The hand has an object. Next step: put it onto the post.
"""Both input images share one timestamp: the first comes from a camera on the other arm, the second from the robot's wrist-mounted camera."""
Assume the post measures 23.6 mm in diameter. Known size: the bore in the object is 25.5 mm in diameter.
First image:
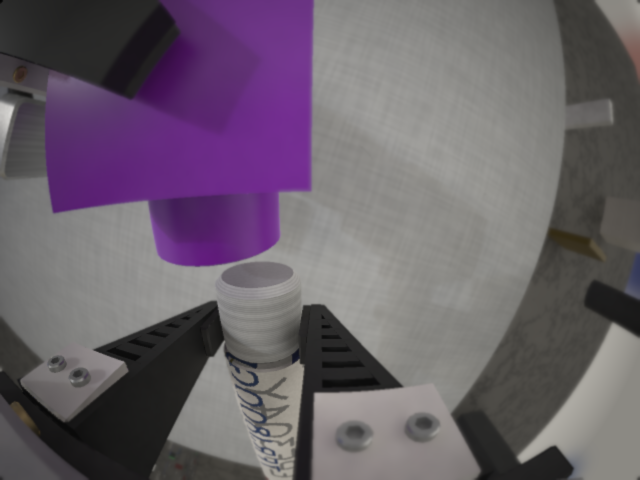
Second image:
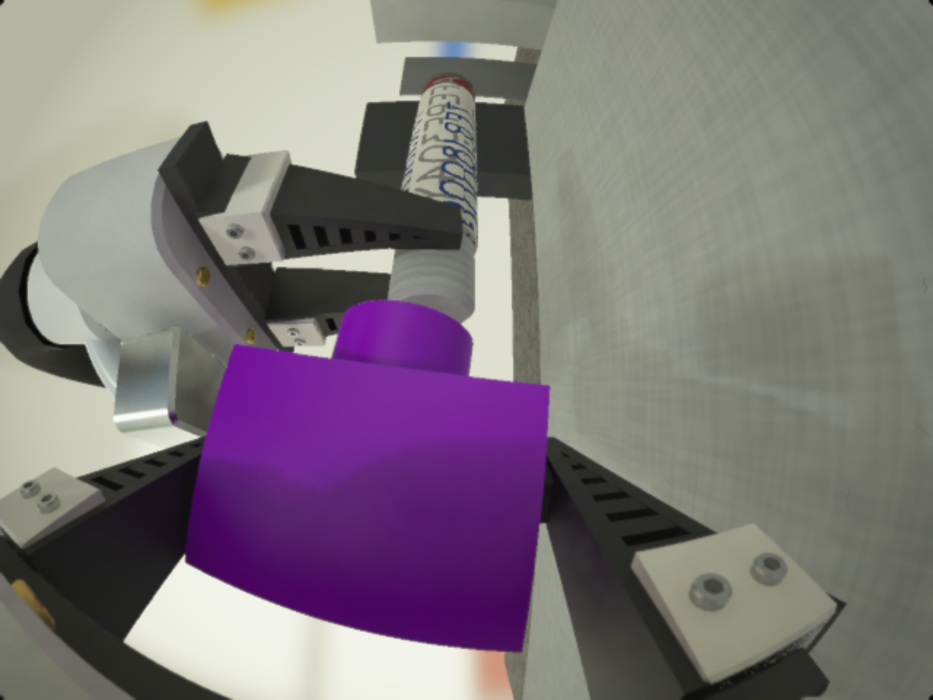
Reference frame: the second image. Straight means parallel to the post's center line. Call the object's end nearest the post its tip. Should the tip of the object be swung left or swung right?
It should be swung left.

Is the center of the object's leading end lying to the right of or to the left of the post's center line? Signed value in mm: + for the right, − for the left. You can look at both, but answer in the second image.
-5.4

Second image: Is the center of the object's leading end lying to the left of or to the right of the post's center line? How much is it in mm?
5.4 mm left

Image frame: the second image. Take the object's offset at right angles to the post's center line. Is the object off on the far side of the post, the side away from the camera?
No

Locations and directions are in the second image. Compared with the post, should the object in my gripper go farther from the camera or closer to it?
It should go farther from the camera.
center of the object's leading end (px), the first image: (218,239)
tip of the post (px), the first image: (257,272)
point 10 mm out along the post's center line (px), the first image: (254,236)
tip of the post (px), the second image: (430,314)
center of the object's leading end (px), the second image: (407,335)
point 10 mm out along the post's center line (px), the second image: (428,348)
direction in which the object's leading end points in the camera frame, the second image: [0.12, -0.90, 0.41]
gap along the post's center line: 10.4 mm
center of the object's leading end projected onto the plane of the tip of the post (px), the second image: (410,296)
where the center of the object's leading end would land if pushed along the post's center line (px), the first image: (222,279)

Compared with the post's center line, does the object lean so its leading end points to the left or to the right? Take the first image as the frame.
right

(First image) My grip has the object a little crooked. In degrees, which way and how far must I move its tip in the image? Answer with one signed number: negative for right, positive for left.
2°
